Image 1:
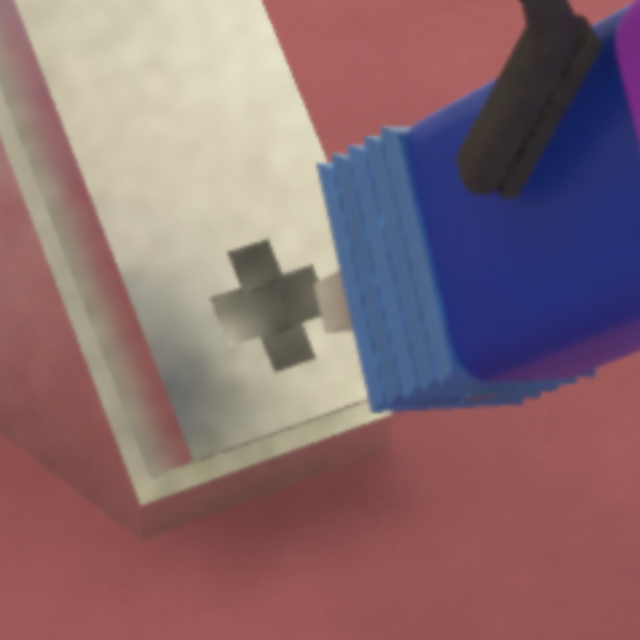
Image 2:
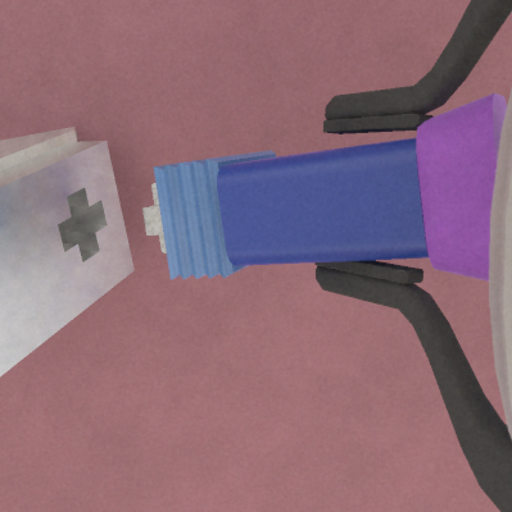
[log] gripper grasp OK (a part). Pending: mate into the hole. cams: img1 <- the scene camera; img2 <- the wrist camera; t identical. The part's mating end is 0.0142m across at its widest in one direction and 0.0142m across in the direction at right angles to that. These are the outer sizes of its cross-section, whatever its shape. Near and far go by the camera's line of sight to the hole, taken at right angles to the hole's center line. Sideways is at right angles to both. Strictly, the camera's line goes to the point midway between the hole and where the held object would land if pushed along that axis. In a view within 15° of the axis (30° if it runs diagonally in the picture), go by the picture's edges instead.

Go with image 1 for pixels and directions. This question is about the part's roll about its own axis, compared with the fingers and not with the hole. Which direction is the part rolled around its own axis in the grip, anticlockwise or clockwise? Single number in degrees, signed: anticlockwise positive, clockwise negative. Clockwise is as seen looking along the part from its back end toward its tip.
7
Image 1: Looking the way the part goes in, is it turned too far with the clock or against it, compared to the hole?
With it
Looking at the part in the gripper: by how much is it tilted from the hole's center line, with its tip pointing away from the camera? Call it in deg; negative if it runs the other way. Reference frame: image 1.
-6
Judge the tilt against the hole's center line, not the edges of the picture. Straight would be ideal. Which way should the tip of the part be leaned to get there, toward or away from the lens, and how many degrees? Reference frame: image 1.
Away from the lens, 6°
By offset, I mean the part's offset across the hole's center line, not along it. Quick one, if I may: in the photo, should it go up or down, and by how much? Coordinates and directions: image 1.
Up, 5.0 mm
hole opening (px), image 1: (271, 305)
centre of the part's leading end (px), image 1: (369, 307)
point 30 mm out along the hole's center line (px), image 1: (417, 229)
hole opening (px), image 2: (83, 225)
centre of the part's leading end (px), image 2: (163, 216)
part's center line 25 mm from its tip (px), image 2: (276, 205)
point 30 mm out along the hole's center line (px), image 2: (210, 229)
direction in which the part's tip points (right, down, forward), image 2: [-0.86, 0.08, 0.50]
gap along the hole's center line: 16.8 mm
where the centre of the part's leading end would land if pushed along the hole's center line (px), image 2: (97, 215)
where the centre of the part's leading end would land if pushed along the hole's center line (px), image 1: (290, 346)
